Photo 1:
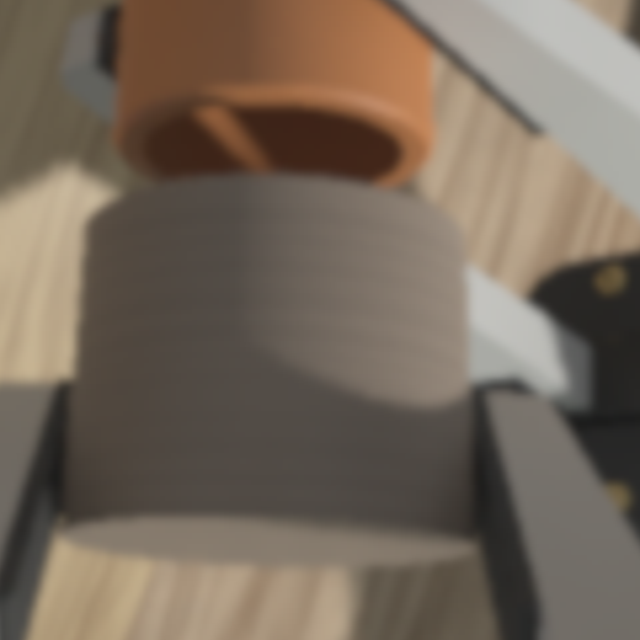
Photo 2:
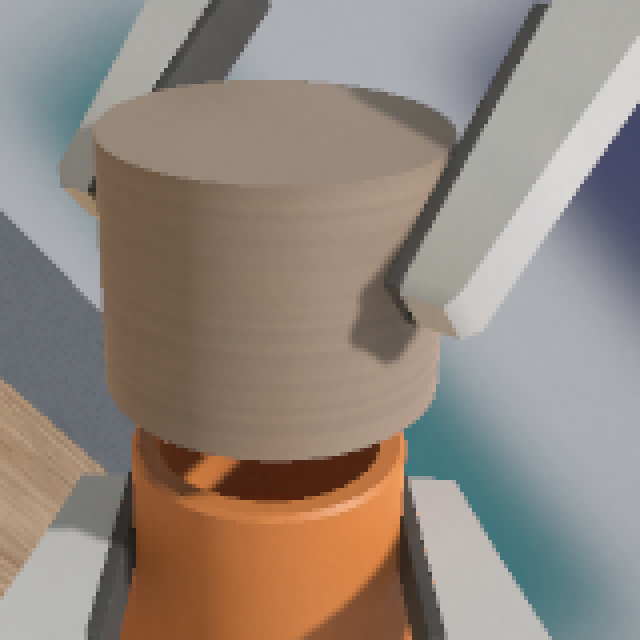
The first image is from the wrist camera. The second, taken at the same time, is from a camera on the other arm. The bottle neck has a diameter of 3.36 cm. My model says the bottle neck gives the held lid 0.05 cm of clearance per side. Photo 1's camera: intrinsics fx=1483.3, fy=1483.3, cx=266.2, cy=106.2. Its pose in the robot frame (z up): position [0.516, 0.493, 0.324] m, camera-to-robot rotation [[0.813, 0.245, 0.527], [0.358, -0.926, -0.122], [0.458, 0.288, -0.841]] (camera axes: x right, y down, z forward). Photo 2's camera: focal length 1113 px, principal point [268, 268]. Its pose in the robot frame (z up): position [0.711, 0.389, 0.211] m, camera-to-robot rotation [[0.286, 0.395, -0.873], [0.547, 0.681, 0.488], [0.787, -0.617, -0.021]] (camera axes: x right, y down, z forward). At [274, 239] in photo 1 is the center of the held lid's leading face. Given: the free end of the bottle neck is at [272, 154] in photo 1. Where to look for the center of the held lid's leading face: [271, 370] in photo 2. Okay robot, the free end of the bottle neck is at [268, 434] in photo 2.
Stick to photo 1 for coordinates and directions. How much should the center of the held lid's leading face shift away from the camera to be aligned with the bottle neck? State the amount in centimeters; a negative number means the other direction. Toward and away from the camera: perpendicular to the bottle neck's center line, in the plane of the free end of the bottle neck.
0.0
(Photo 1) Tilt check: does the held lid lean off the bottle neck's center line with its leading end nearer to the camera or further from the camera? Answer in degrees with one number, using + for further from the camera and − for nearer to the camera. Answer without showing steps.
0
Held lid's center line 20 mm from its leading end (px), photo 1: [269, 435]
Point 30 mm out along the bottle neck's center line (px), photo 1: [265, 443]
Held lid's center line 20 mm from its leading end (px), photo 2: [273, 213]
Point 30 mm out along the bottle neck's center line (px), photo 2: [272, 206]
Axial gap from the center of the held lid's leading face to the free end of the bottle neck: 0.9 cm
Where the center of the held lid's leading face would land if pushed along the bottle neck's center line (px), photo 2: [270, 436]
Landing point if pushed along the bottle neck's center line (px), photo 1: [276, 155]
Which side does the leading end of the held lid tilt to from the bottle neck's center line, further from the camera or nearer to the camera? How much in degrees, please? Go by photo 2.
0°
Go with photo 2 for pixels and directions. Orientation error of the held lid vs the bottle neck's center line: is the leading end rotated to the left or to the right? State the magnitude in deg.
0°
